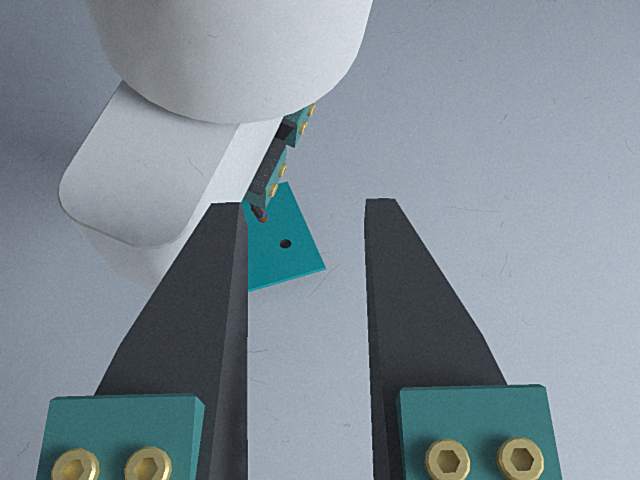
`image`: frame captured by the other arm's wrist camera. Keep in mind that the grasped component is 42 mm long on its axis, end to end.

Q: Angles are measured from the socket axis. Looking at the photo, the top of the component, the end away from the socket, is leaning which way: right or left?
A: left
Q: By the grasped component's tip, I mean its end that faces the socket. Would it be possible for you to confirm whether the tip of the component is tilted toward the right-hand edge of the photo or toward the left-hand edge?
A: It is tilted toward the right-hand edge.
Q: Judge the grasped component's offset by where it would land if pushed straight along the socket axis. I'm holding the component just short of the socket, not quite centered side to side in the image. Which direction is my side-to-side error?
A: Leftward.
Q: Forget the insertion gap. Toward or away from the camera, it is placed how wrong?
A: Too far away from the camera
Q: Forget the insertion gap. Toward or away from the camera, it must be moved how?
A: Toward the camera
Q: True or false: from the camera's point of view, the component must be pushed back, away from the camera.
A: False
